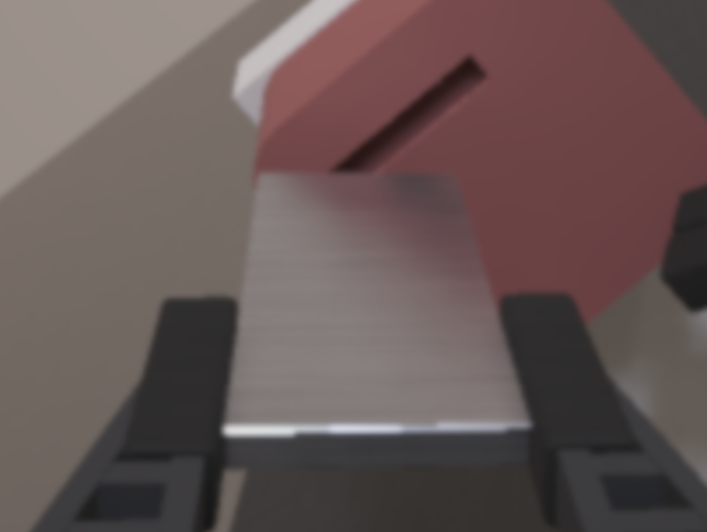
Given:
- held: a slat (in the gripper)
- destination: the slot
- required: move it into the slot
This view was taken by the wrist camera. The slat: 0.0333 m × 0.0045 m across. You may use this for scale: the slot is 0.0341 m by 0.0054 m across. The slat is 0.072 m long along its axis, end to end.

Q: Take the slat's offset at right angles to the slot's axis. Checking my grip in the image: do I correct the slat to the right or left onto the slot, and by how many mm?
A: Right, 9.9 mm
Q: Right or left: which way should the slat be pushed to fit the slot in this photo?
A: It should be pushed to the right.
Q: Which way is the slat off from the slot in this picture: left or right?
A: left
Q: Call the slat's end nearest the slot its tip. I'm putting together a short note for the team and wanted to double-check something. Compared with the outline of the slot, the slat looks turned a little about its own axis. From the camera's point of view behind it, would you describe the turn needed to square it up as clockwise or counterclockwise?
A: Counterclockwise
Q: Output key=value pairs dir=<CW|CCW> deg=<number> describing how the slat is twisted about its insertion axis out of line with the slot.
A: dir=CW deg=41
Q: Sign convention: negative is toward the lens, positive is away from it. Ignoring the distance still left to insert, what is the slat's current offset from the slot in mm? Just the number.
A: 4.5
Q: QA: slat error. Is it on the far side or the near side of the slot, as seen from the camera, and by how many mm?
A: Far side, 4.5 mm
